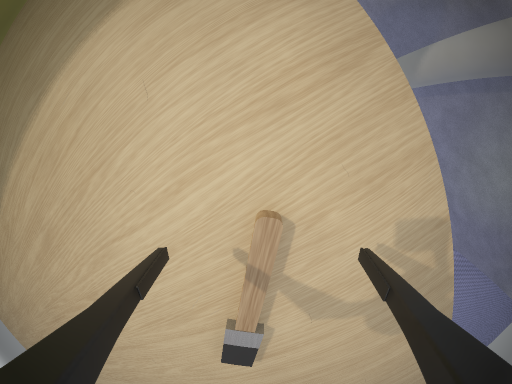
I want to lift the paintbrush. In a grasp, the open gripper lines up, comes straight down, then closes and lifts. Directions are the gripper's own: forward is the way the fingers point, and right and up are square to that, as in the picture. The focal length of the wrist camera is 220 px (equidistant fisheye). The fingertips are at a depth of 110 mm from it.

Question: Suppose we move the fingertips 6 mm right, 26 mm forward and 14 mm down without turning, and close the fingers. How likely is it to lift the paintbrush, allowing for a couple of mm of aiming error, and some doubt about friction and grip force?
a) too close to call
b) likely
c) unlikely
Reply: c

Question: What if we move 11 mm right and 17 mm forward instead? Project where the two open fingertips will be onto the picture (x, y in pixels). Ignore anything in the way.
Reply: (195, 239) and (365, 238)

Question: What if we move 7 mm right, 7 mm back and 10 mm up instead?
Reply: (171, 245) and (379, 244)

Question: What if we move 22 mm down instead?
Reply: (175, 282) and (351, 283)
